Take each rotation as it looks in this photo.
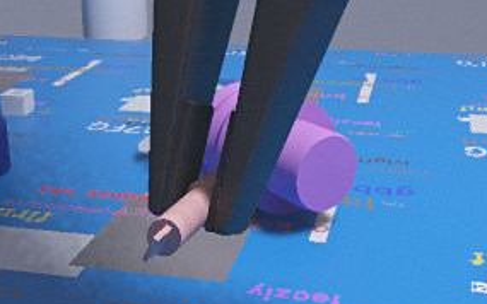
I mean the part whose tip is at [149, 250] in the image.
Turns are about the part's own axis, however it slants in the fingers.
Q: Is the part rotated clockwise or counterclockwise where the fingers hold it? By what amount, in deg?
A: Clockwise, 22°
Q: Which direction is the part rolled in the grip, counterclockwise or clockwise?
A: Clockwise
